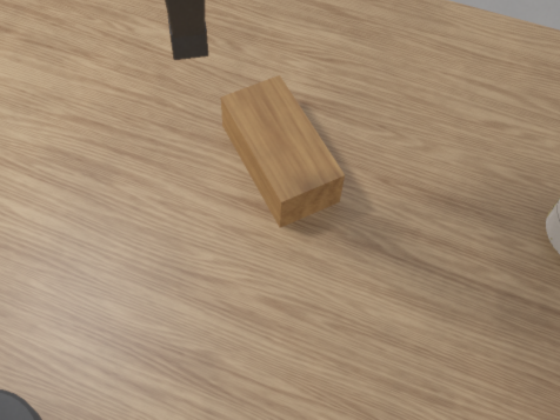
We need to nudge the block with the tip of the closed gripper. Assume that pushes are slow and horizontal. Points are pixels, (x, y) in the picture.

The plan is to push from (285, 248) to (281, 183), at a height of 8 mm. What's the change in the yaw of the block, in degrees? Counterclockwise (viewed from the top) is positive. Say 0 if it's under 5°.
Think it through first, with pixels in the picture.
In the picture, it goes mostly up.
The center of mass is at (279, 149). Projected to the push's height, it's at (279, 158).
The push's line passes through the center of mass.
Pushing up, through the center of mass, slides it with almost no turn.
Answer: 0
